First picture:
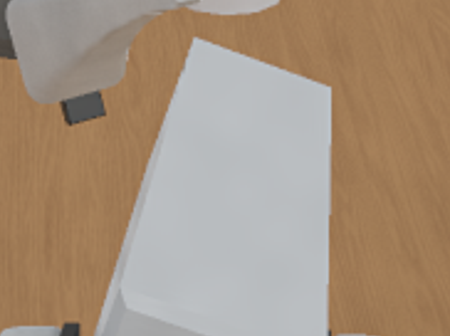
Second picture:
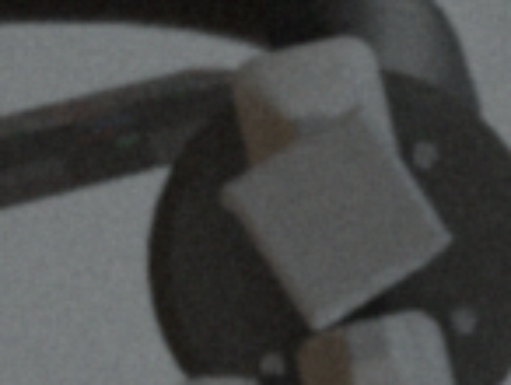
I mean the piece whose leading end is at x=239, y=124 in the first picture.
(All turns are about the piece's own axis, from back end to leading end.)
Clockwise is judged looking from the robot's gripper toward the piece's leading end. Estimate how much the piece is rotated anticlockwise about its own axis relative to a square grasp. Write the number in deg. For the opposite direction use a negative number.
-19.6
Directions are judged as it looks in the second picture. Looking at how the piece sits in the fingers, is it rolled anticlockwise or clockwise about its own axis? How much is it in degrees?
19.6 degrees anticlockwise
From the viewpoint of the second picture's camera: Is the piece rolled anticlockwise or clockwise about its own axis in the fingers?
anticlockwise
